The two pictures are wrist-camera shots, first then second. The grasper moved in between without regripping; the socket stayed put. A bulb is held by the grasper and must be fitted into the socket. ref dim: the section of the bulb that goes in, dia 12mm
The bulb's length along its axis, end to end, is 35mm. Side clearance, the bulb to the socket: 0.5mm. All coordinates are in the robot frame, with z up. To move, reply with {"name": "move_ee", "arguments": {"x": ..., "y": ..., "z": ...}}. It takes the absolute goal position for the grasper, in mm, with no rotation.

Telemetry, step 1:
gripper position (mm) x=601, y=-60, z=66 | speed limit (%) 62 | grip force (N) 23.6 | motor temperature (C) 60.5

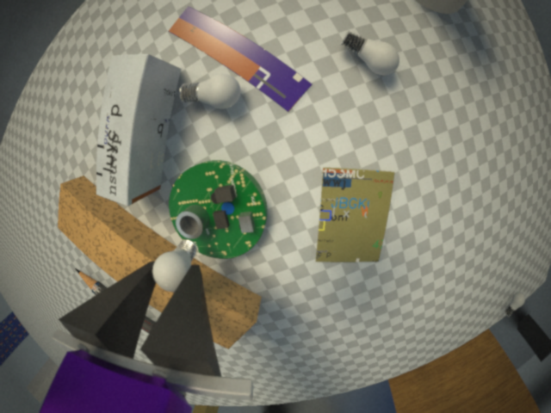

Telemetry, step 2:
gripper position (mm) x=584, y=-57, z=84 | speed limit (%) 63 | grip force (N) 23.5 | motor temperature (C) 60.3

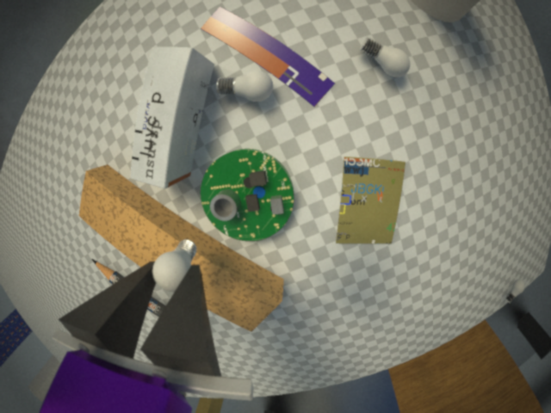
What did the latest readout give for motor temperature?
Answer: 60.3 C
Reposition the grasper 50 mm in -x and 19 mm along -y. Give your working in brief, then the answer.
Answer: Now at x=584, y=-57, z=84
Move by x=-50, y=-19, z=0
x: 584 - 50 = 534
y: -57 - 19 = -76
z: 84 + 0 = 84
So: {"name": "move_ee", "arguments": {"x": 534, "y": -76, "z": 84}}
